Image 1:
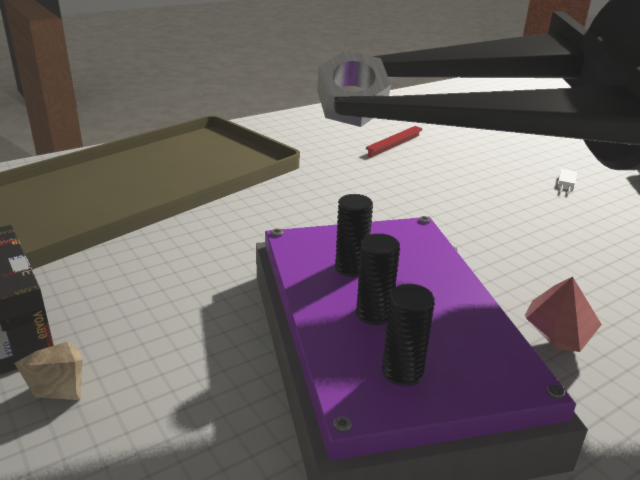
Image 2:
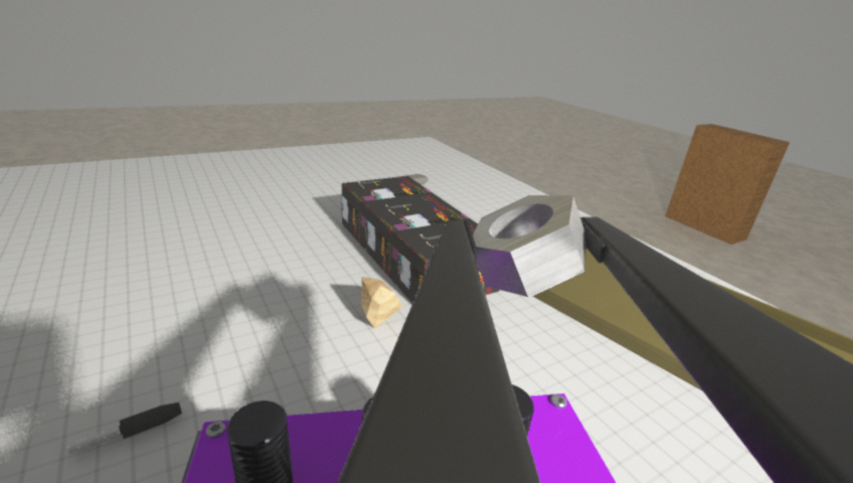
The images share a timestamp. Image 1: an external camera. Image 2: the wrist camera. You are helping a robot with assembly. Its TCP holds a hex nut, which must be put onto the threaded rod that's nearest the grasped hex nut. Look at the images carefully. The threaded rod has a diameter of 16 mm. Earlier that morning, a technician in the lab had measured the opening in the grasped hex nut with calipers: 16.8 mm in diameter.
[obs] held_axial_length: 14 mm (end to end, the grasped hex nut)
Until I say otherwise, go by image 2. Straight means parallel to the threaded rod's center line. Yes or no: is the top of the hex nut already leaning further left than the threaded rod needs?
yes
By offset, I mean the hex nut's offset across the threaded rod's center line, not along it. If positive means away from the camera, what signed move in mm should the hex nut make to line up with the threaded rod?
-4 mm
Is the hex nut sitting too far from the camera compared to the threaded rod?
Yes
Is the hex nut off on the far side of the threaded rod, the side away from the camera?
Yes
